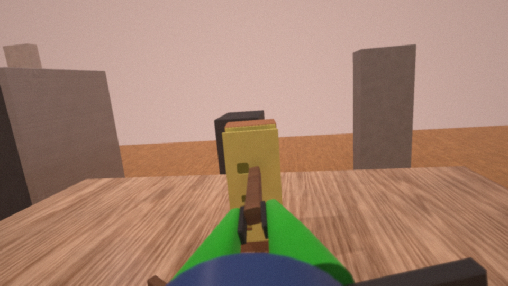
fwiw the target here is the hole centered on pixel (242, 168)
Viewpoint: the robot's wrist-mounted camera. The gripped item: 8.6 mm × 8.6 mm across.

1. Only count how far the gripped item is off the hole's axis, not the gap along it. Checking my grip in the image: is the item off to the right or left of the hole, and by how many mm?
Right, 9.8 mm

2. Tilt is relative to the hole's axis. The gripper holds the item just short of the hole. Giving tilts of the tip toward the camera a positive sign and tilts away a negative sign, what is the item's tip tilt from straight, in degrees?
-3.1°

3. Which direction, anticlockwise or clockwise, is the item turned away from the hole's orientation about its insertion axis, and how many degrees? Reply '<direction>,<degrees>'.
anticlockwise,10.1

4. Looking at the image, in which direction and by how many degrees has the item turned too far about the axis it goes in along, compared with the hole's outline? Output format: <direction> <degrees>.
counterclockwise 10.1
